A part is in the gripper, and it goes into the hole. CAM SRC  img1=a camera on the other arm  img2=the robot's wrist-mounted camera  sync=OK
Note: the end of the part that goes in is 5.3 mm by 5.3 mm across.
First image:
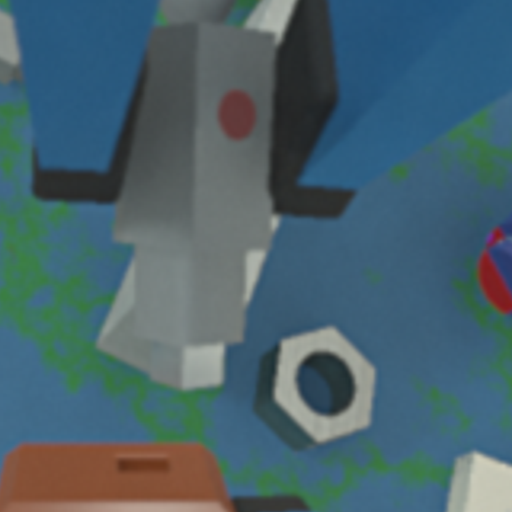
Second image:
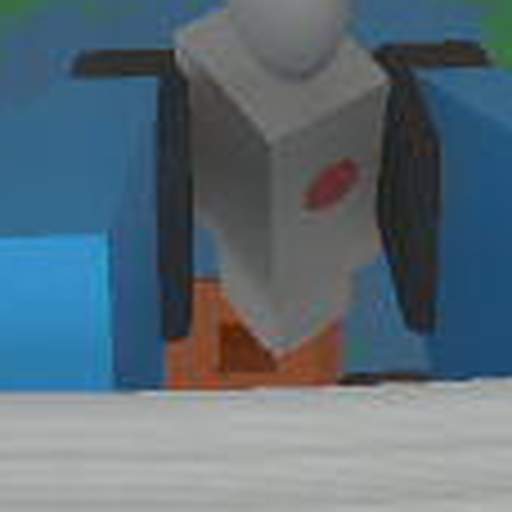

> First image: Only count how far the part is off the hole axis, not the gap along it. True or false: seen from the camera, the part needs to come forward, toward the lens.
False
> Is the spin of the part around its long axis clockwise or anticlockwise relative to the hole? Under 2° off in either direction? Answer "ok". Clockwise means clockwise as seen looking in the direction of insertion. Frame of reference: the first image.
Anticlockwise
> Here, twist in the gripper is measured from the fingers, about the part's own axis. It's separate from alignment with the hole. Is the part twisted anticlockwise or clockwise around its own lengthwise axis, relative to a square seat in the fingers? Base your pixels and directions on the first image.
Anticlockwise
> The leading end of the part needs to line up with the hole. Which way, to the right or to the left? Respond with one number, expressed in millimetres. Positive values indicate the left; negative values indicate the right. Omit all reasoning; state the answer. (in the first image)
+4
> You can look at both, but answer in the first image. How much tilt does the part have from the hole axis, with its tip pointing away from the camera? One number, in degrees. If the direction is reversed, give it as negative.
-2
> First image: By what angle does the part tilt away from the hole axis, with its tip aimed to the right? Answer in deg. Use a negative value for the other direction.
-1
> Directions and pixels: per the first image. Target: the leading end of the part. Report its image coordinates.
[185, 382]
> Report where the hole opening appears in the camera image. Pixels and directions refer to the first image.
[143, 463]
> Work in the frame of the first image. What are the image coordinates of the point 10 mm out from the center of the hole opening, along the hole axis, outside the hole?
[144, 375]
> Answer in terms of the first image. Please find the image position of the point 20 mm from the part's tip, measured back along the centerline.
[192, 191]
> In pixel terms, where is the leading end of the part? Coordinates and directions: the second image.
[285, 324]
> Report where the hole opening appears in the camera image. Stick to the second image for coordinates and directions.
[246, 346]
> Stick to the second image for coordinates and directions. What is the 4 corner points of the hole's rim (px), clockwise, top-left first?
[218, 322], [275, 321], [274, 371], [216, 372]
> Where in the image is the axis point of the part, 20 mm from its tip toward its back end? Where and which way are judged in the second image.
[283, 192]
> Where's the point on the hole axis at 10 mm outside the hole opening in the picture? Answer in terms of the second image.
[240, 293]
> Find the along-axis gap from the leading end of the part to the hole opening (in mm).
10 mm
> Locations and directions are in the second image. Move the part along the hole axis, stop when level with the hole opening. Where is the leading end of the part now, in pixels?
[288, 377]
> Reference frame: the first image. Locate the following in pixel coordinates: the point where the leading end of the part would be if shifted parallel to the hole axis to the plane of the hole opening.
[183, 473]
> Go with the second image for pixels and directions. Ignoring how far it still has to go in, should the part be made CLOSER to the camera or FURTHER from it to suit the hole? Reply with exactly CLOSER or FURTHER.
FURTHER
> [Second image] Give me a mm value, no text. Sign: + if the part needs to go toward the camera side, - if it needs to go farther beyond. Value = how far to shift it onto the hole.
-4
